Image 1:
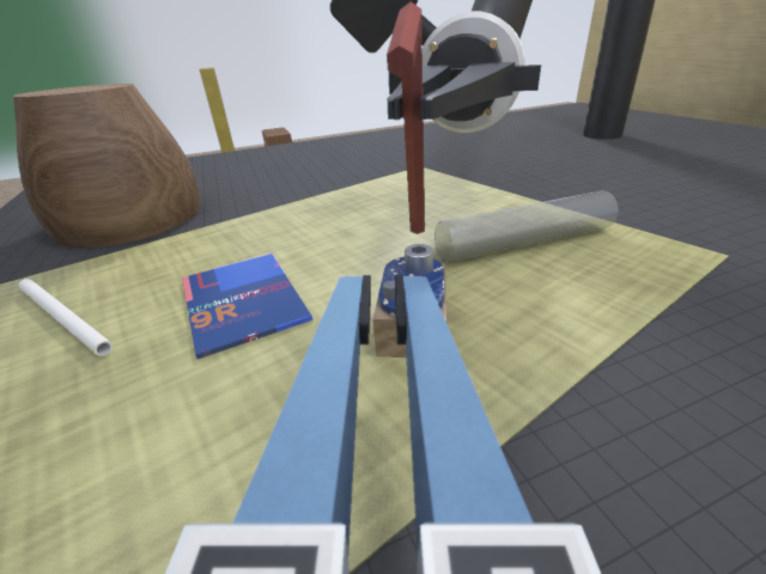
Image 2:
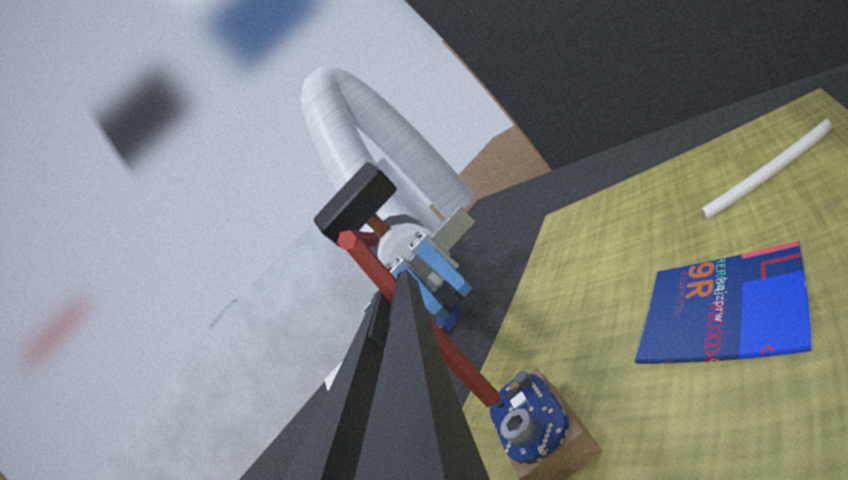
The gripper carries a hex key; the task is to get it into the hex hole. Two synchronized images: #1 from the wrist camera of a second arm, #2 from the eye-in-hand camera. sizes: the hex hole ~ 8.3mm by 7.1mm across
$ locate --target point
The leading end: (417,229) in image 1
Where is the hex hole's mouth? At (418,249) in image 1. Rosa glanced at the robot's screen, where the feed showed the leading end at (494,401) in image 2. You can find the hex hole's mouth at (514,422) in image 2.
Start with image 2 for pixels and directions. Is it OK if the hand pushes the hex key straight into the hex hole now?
Not yet. Tilt the hex key's tail end 5° toward the bottom of the picture and 17° toward the viewer, pivoting on its leading end. Shift the hex key 1 mm toward the bottom of the picture and 4 mm toward the viewer. Then guide it straight in.
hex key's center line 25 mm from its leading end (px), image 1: (416,184)
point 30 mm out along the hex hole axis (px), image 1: (418,189)
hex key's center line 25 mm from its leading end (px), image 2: (452,356)
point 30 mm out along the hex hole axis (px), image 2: (469,384)
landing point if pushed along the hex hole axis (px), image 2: (511,416)
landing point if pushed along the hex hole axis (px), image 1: (418,253)
